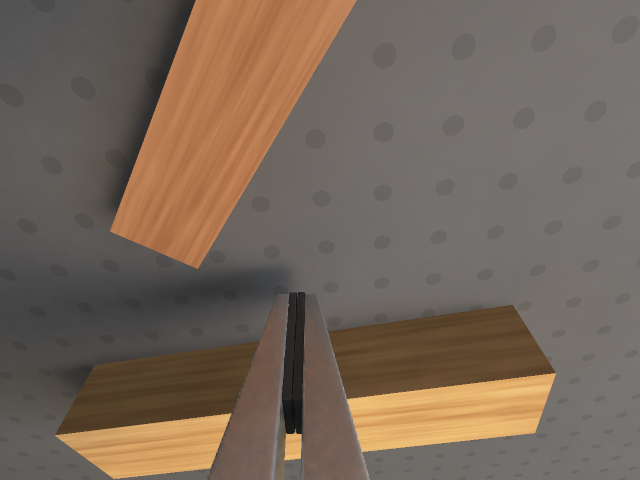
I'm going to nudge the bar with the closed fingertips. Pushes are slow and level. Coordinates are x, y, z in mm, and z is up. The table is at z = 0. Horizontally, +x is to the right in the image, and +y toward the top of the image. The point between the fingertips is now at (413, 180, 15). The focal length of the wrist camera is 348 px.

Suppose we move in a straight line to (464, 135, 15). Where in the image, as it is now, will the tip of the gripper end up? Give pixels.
(422, 382)

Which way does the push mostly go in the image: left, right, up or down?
right

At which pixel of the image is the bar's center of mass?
(301, 397)

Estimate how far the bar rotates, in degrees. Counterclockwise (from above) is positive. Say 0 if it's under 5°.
-18
